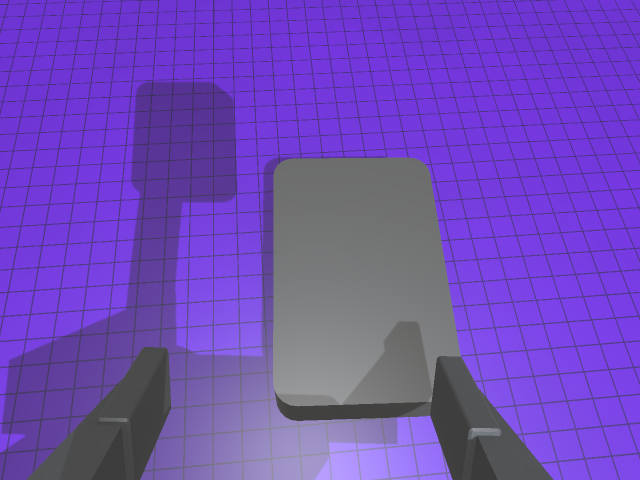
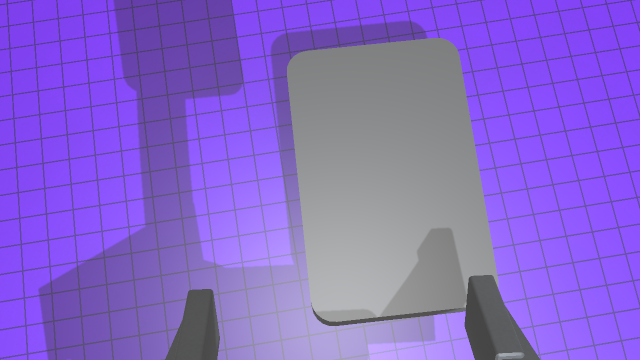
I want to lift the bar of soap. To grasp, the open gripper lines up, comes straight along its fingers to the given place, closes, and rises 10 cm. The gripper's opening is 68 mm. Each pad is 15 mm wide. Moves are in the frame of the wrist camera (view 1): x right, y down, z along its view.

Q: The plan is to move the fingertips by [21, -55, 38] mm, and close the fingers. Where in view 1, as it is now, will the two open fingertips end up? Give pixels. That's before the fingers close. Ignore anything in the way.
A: [267, 181] and [471, 189]

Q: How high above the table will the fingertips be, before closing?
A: 37 mm

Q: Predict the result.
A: The fingers miss it, and close on air.

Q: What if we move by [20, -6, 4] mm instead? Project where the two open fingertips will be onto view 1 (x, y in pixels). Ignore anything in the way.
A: [250, 353] and [503, 361]

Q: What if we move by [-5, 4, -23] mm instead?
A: [116, 424] and [433, 432]

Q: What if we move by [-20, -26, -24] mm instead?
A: [42, 286] and [363, 297]
